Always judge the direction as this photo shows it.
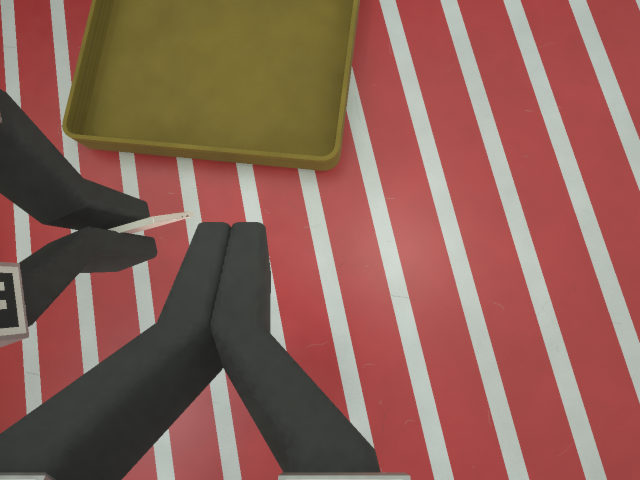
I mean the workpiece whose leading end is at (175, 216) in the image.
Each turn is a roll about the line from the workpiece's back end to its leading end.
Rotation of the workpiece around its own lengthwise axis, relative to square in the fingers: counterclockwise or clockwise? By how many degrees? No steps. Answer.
counterclockwise, 15°
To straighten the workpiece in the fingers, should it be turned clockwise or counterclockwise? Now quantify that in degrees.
clockwise, 15°
